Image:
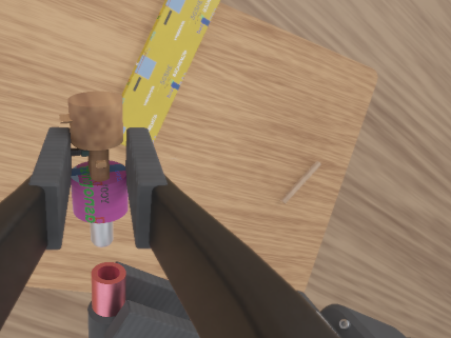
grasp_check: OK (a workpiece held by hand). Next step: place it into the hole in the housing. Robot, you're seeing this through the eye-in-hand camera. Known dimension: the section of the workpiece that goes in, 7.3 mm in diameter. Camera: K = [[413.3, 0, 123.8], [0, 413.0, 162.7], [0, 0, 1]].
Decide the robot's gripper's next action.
Move the workpiece 2 mm right and 1 mm towards the camera. Then guide it straight in.
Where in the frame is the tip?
(102, 241)
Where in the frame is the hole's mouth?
(108, 272)
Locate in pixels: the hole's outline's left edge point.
(97, 272)
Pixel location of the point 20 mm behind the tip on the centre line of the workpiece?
(99, 187)
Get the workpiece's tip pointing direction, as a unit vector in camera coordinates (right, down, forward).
[0.02, 0.90, 0.43]
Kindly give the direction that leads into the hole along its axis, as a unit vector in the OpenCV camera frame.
[-0.01, 0.92, 0.40]
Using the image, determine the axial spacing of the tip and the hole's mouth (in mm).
12
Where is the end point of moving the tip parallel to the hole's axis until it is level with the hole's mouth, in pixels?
(102, 271)
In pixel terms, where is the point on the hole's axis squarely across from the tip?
(108, 242)
